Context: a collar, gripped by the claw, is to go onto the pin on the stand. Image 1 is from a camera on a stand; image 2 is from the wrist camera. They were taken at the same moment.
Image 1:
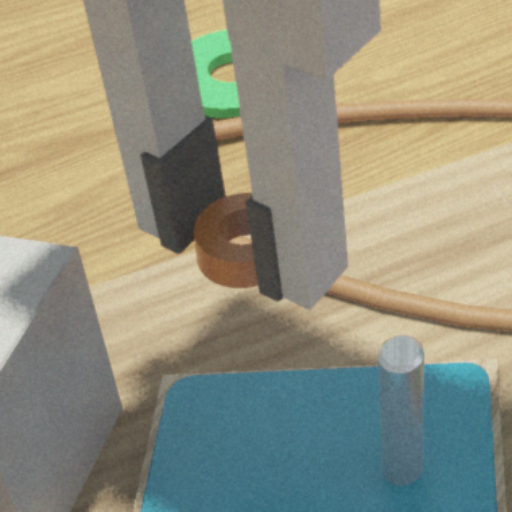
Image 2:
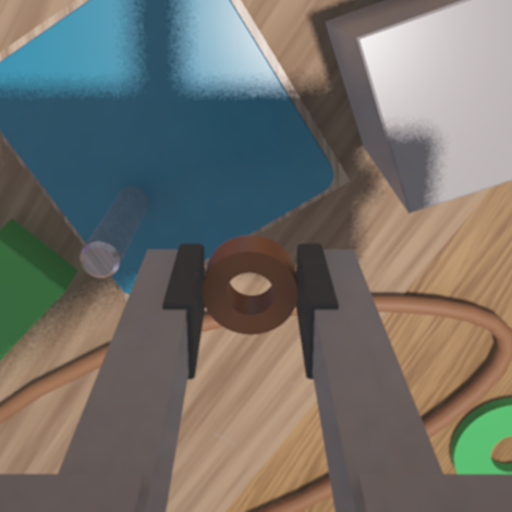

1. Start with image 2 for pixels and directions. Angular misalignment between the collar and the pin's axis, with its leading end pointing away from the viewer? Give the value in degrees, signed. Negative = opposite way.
-3.4
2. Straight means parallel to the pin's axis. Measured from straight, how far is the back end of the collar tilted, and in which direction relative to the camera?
3.4°, away from the camera
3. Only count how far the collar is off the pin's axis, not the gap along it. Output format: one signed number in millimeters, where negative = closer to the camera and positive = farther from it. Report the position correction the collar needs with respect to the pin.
15
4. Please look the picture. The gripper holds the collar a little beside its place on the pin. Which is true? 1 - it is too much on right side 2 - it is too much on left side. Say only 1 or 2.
1
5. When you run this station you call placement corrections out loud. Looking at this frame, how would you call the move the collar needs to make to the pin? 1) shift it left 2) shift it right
1
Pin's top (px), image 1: [400, 350]
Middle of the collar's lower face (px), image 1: [246, 252]
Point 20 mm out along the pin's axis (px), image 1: [400, 296]
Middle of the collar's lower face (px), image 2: [251, 275]
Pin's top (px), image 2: [98, 261]
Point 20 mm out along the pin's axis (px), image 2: [79, 296]
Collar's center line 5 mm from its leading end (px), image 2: [250, 285]
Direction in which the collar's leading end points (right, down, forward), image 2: [0.03, -0.36, 0.93]
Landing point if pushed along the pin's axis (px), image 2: [251, 252]
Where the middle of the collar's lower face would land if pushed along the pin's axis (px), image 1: [251, 290]
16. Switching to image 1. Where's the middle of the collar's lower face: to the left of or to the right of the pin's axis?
Left
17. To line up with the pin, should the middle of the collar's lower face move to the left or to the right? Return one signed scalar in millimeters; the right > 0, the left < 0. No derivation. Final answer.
+34
